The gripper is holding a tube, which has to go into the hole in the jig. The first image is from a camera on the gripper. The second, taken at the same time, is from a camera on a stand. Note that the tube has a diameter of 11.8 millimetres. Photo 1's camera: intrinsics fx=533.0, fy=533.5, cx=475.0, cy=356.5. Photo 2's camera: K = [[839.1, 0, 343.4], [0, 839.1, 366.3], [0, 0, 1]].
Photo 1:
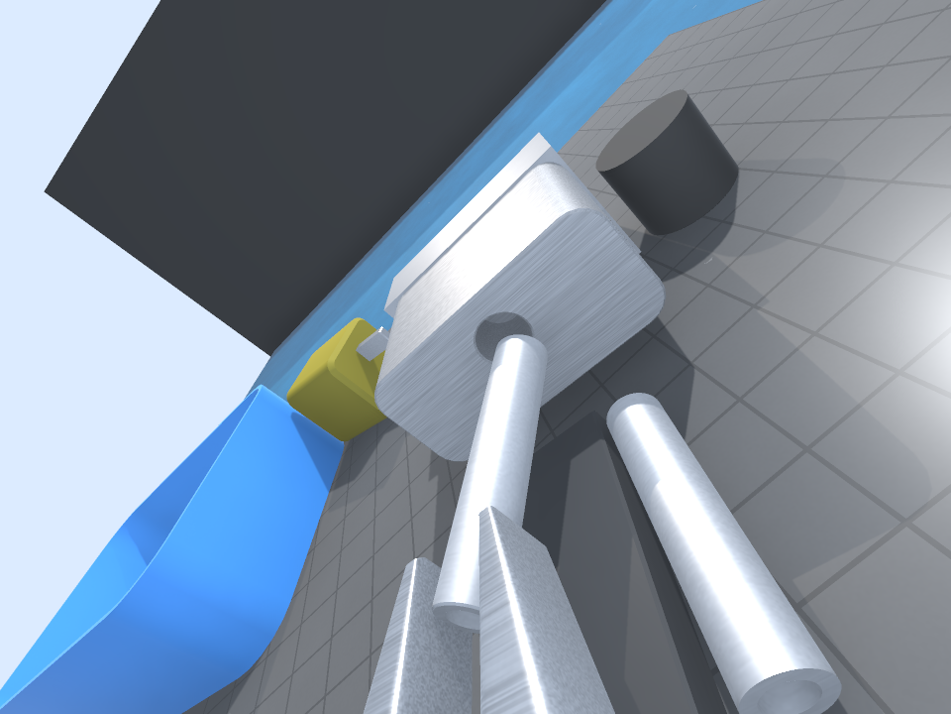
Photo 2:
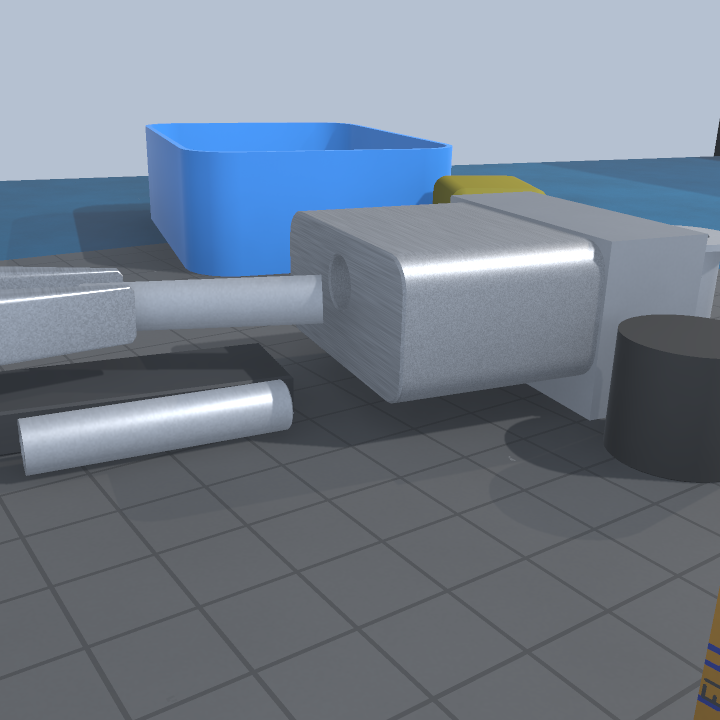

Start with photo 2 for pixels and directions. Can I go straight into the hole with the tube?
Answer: Not yet. Tilt the tube's rear end 3° down in the image and 20° toward the camera, pivoting on its tip. Shift the tube 3.5 mm up in the image and 1.2 mm away from the camera. Then push it straight in.
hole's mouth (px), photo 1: [504, 339]
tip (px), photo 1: [521, 353]
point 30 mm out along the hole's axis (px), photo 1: [514, 416]
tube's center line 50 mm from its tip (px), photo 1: [478, 570]
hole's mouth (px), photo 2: [339, 282]
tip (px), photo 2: [322, 299]
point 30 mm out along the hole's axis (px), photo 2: [220, 293]
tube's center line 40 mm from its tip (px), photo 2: [156, 305]
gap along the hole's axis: 5.3 mm
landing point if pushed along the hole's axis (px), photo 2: [342, 297]
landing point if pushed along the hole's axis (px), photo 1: [519, 342]
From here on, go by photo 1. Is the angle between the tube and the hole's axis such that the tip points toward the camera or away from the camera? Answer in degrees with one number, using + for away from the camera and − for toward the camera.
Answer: -14
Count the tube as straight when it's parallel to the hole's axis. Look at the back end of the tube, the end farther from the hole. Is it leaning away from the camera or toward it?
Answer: Away
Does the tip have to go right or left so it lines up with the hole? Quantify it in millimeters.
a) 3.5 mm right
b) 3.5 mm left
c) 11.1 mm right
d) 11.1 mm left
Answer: b
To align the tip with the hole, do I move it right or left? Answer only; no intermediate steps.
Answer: left
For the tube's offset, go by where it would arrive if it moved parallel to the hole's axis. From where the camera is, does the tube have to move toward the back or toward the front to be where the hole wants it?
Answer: front
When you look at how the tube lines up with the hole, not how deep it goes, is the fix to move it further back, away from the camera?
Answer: No
